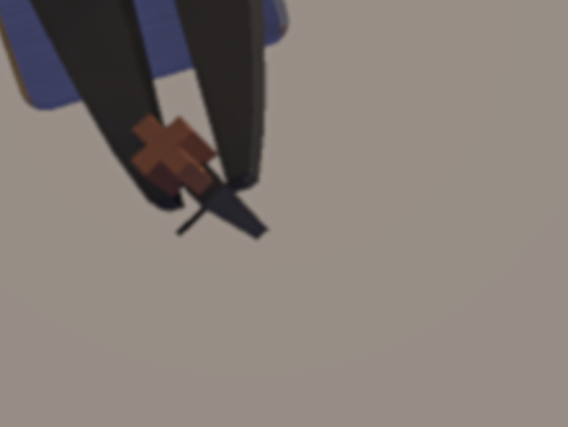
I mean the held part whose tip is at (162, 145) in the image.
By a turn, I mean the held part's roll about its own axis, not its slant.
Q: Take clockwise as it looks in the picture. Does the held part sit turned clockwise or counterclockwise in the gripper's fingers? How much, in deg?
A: counterclockwise, 27°
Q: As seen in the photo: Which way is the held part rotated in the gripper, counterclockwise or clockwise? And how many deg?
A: counterclockwise, 27°
